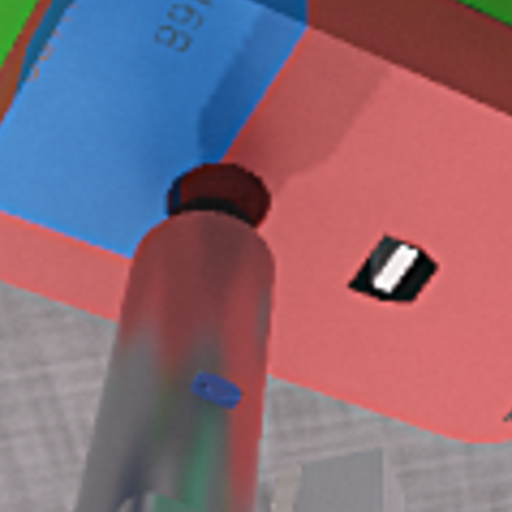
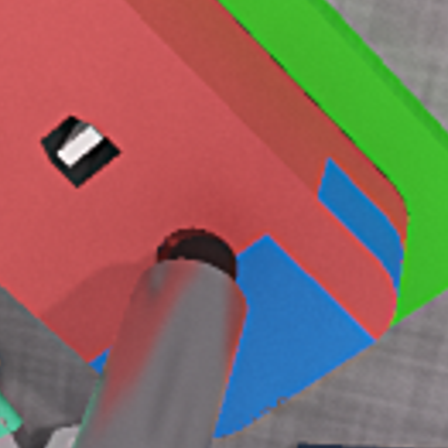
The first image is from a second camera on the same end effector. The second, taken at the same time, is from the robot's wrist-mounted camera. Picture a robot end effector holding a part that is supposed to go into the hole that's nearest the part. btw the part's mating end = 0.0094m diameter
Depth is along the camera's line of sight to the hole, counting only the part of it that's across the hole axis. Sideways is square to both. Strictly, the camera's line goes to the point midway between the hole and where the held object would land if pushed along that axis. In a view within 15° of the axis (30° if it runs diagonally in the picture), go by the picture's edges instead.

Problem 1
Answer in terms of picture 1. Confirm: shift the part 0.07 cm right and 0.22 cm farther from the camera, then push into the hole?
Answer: Not yet. That move goes the wrong way. Swing the part's back end 3° right and 8° farther from the camera, pivoting on its tip. Move the part 0.07 cm right and 0.22 cm closer to the camera. Then guide it straight in.
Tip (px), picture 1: (209, 231)
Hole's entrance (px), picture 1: (218, 204)
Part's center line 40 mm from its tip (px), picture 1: (169, 490)
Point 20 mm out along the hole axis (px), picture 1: (210, 335)
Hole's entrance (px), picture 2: (196, 263)
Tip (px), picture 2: (203, 262)
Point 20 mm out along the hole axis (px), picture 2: (158, 357)
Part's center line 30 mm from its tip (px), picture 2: (144, 440)
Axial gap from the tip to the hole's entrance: 0.20 cm
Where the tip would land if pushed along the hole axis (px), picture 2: (207, 253)
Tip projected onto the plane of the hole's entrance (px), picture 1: (210, 219)
